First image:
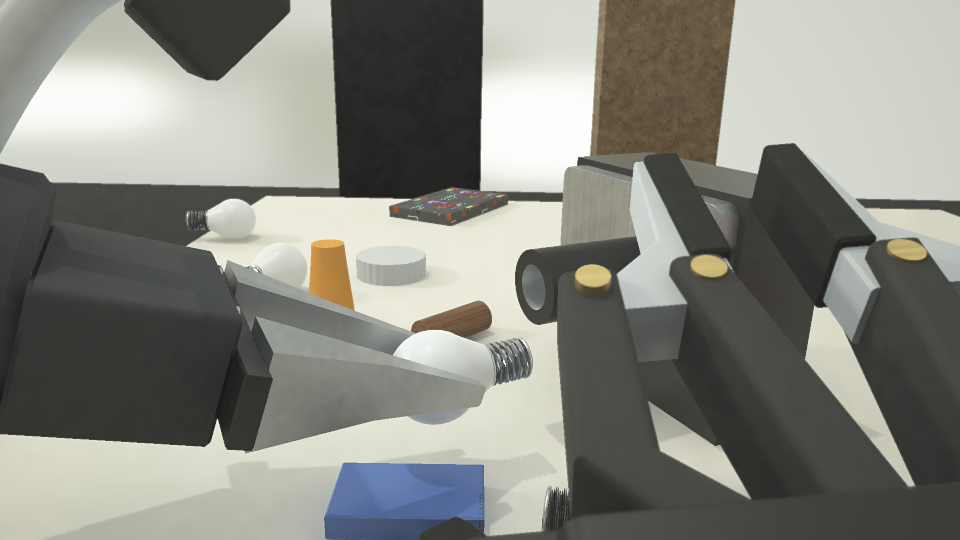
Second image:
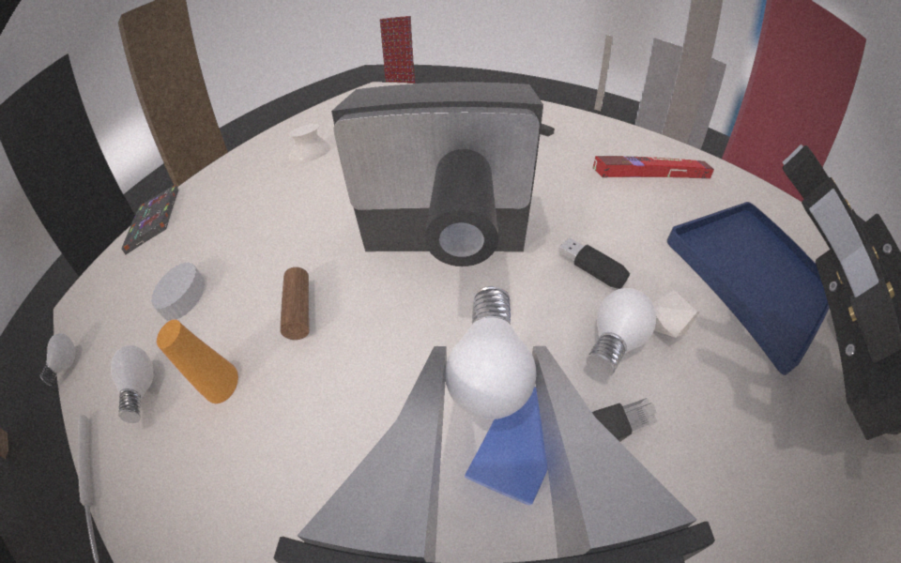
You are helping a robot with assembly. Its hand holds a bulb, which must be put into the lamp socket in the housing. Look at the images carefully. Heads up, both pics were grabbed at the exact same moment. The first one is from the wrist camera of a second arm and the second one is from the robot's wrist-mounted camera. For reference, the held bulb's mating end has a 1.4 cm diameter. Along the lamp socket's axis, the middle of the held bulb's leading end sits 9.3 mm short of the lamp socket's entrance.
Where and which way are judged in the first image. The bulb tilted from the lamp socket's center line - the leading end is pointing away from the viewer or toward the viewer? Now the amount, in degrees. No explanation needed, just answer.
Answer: 3° toward

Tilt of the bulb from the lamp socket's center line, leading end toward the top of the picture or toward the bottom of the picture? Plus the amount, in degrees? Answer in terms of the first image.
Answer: 1° up

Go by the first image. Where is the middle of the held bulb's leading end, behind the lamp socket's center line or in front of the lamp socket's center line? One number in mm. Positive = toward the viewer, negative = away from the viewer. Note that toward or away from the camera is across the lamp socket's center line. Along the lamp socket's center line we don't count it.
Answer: 1.8

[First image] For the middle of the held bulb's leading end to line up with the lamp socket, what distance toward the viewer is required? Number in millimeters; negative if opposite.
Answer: -1.8

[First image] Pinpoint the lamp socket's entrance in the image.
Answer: [533, 287]

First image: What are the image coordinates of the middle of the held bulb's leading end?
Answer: [524, 357]

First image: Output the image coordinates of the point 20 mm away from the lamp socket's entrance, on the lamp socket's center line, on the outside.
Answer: [480, 295]

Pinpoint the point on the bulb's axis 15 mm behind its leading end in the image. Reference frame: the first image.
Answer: [482, 366]

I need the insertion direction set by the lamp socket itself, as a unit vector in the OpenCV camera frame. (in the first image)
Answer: [0.90, -0.12, 0.43]

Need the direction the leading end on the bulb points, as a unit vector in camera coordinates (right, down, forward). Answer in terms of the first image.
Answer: [0.91, -0.15, 0.38]

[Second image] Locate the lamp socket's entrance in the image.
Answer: [461, 240]

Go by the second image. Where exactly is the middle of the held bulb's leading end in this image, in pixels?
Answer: [491, 296]

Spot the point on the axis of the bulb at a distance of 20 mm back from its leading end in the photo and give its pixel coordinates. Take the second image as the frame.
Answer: [491, 343]

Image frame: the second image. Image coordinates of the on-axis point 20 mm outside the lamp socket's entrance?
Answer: [460, 282]

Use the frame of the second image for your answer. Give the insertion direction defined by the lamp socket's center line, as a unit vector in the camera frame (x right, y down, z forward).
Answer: [0.01, -0.75, 0.67]

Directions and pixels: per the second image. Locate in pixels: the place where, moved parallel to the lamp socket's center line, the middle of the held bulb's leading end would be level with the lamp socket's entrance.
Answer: [490, 278]

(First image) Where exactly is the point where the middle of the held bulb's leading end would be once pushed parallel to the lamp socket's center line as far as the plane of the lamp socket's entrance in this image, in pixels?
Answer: [548, 352]
